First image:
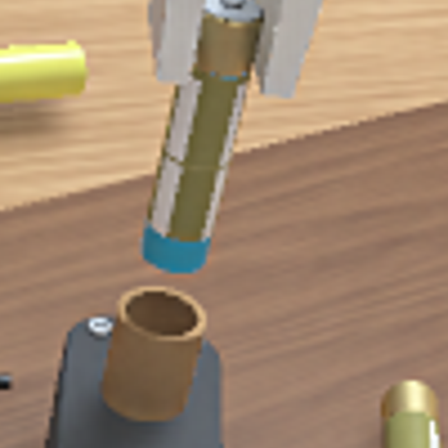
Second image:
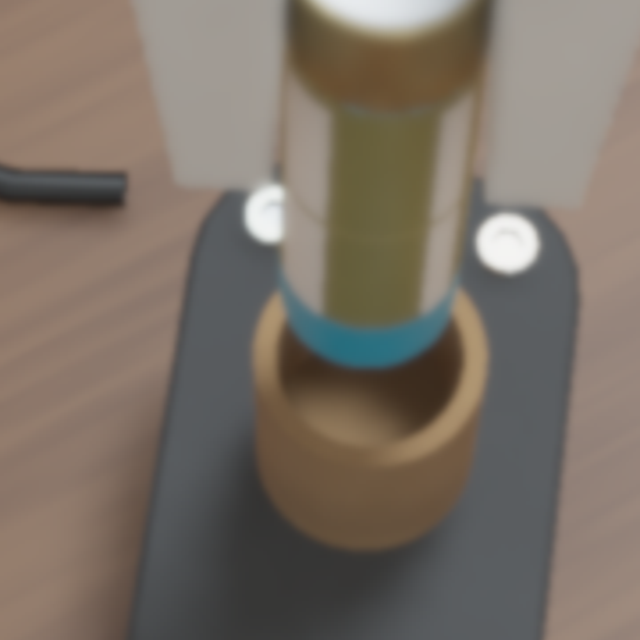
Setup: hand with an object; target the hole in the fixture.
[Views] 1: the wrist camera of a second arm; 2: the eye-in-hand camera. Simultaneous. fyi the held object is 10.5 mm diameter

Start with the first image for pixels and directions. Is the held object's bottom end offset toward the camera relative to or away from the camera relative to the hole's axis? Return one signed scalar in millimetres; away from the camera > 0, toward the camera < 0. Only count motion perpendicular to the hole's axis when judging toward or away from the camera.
+0.1

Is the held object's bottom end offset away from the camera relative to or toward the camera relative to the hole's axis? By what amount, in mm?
0.1 mm away
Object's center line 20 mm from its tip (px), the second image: [378, 145]
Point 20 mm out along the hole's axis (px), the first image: [186, 208]

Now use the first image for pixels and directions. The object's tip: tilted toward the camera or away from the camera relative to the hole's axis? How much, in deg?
0°
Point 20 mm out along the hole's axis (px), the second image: [378, 229]

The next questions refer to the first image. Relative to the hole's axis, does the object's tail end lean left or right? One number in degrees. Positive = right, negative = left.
0
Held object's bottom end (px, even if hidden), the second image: [367, 286]
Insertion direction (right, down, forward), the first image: [-0.12, 0.83, 0.55]
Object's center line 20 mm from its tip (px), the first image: [197, 146]
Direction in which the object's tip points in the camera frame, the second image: [-0.06, 0.46, 0.89]
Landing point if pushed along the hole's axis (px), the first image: [159, 312]
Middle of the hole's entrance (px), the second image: [370, 355]
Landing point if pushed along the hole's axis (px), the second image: [364, 352]
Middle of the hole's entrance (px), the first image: [162, 313]
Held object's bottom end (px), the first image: [172, 255]

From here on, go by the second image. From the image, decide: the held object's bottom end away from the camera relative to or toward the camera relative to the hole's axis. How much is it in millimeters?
0.2 mm away
